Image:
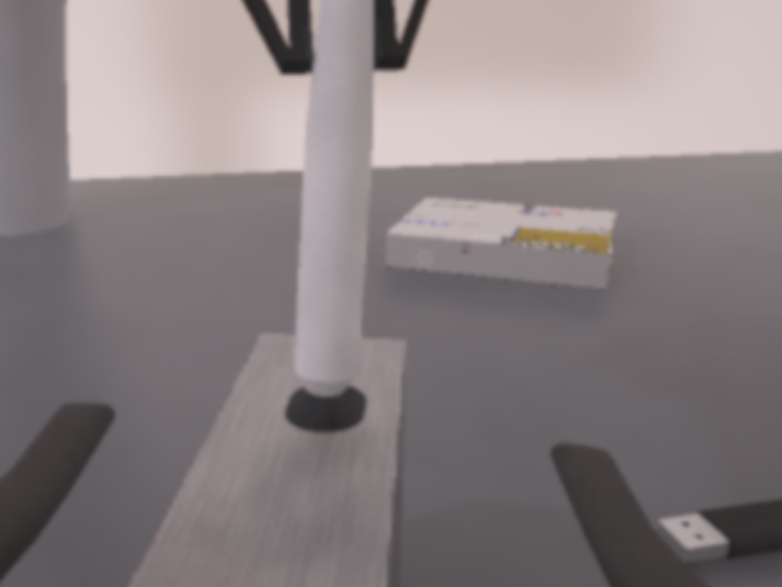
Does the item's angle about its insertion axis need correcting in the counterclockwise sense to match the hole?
No.
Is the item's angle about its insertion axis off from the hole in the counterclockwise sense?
Yes.
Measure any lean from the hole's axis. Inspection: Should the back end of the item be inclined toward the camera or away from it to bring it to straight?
The back end should be inclined 4° toward the camera.
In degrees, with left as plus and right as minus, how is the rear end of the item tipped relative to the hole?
-3°
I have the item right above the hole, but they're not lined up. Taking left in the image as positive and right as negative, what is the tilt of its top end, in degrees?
-3°
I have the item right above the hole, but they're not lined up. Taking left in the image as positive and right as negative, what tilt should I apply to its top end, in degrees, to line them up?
3°
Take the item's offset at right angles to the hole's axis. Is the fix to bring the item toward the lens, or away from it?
Away from the lens, 3.3 mm.
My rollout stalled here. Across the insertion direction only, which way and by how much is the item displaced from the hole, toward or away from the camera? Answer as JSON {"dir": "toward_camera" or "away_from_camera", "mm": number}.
{"dir": "toward_camera", "mm": 3.3}
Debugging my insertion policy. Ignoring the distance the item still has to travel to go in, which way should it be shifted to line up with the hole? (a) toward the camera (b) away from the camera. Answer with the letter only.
b
